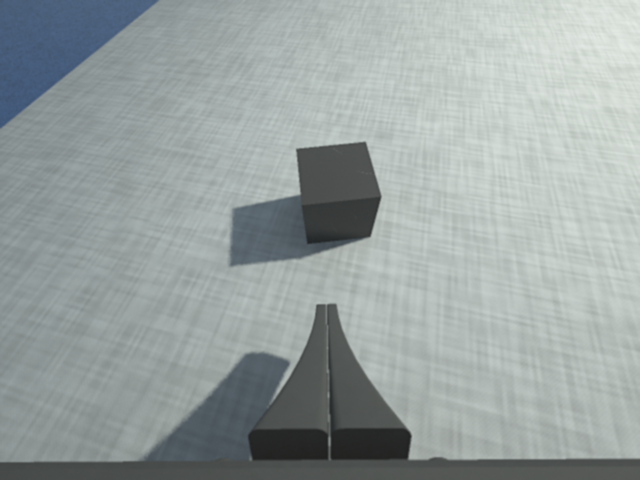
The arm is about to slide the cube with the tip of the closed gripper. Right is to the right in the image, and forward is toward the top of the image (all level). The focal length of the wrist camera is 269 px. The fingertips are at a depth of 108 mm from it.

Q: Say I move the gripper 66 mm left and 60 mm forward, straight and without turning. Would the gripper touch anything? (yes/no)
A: no

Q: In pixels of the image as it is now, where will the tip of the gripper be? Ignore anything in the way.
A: (198, 201)
